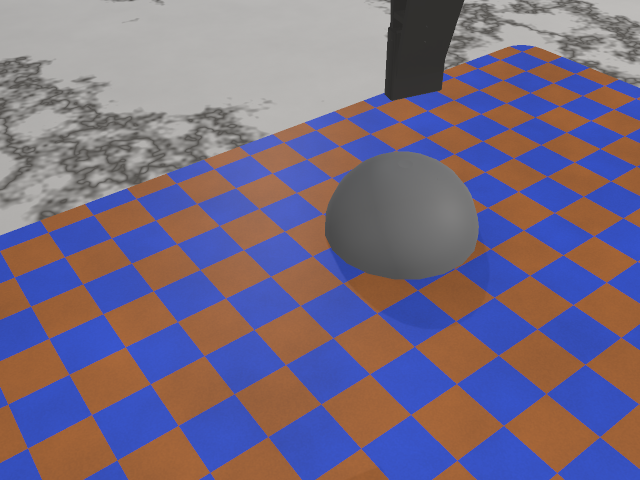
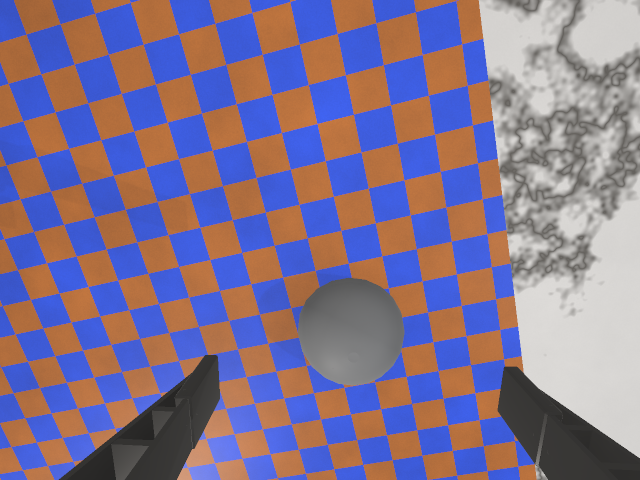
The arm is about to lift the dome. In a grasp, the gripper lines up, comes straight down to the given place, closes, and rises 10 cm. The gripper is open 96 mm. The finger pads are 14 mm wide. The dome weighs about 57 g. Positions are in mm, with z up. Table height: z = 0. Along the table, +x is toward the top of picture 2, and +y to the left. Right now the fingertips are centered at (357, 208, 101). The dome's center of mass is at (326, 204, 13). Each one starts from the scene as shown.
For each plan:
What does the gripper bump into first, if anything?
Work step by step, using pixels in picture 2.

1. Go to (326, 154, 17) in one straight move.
Path of the gripper's tip: (357, 382) to (432, 341)
Height above the table: 101 mm to 17 mm
After 84 mm, a finger hits the dome at (337, 356).
Answer: The dome

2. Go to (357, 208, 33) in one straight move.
Path of the gripper's tip: (357, 382) to (347, 303)
Height above the table: 101 mm to 33 mm
Nothing is in the way.
Answer: Nothing

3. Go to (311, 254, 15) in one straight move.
Path of the gripper's tip: (357, 382) to (275, 358)
Height above the table: 101 mm to 15 mm
After 84 mm, a finger hits the dome at (369, 355).
Answer: The dome

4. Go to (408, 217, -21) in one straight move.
Path of the gripper's tip: (357, 382) to (332, 204)
Height above the table: 101 mm to -21 mm
After 110 mm, a finger hits the table at (259, 206).
Answer: The table
